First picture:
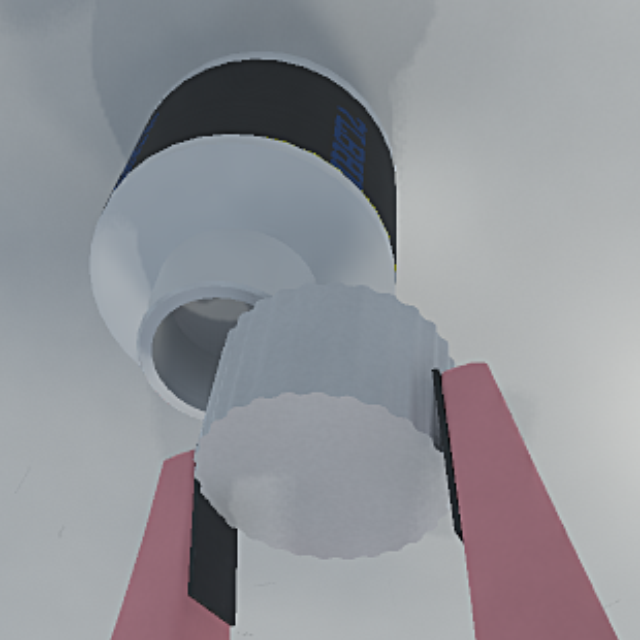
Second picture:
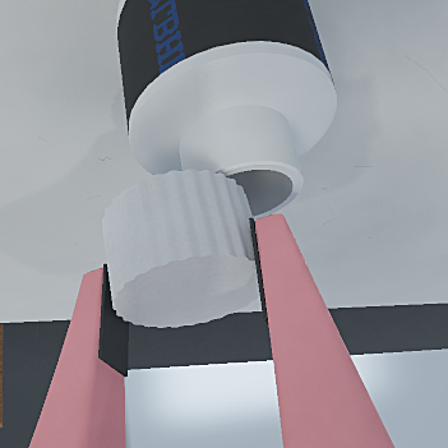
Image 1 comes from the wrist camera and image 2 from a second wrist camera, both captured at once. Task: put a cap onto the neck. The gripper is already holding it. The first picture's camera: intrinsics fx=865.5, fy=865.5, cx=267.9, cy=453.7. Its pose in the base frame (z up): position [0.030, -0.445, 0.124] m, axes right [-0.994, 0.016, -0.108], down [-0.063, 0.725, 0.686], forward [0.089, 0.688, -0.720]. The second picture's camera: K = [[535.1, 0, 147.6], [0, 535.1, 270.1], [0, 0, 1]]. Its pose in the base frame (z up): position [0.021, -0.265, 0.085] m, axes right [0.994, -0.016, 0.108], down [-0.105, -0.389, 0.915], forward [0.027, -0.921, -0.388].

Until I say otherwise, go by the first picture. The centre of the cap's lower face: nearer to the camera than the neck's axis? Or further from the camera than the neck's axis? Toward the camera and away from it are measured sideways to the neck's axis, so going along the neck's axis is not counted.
nearer
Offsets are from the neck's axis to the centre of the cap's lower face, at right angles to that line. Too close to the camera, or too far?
Too close.
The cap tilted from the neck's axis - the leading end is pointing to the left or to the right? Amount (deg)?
right, 2°
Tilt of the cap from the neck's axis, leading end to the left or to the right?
right
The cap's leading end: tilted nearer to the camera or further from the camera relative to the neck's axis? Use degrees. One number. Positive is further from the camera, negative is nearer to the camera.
-6
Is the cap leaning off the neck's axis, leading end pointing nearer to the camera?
yes
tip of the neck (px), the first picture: (224,360)
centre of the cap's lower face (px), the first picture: (336,375)
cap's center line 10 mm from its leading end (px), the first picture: (329,428)
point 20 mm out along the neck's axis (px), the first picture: (201,455)
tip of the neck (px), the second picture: (245,196)
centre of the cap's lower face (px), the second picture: (174,216)
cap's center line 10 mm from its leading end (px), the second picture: (182,255)
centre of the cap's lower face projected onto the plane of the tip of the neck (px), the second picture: (173,205)
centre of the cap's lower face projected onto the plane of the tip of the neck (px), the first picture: (337,363)
